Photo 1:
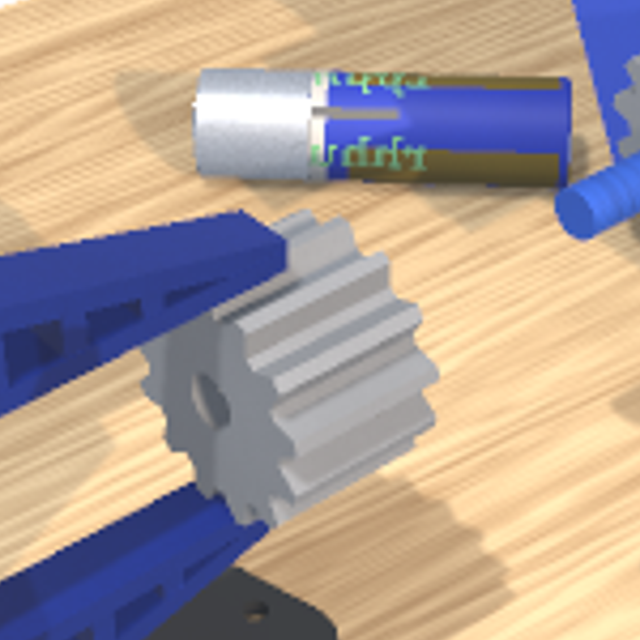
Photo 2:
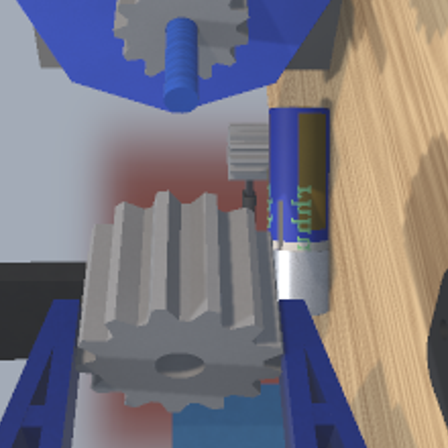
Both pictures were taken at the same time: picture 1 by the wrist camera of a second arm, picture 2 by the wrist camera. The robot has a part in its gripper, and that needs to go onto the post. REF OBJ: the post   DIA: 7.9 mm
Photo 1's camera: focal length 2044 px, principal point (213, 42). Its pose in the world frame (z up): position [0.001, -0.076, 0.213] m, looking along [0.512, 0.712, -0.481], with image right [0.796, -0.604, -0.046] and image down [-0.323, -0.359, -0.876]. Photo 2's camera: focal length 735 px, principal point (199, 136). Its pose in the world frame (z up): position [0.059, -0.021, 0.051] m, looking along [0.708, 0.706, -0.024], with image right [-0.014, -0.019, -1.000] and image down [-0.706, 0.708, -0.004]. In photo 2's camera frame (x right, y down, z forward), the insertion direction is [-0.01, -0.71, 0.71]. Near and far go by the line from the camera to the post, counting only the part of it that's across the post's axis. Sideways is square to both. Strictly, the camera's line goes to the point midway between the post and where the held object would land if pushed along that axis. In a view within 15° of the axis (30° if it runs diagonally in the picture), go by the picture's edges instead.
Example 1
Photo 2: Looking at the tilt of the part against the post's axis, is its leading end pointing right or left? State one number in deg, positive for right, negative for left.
0

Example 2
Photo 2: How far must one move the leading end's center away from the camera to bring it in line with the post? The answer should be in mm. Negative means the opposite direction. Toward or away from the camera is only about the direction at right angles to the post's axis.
0

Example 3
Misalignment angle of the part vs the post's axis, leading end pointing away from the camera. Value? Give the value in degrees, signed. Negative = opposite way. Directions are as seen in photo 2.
0
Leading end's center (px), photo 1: (350, 330)
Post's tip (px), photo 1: (574, 214)
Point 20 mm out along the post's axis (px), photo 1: (471, 268)
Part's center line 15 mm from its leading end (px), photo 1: (260, 377)
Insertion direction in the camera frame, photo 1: [0.80, -0.32, 0.51]
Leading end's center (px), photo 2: (180, 251)
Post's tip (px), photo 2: (181, 100)
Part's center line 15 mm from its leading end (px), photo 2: (180, 322)
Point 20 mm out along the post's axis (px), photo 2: (181, 165)
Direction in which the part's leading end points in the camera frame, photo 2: [-0.01, -0.70, 0.71]
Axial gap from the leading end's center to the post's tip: 41 mm
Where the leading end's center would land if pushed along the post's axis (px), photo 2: (181, 100)
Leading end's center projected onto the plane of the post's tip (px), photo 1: (574, 214)
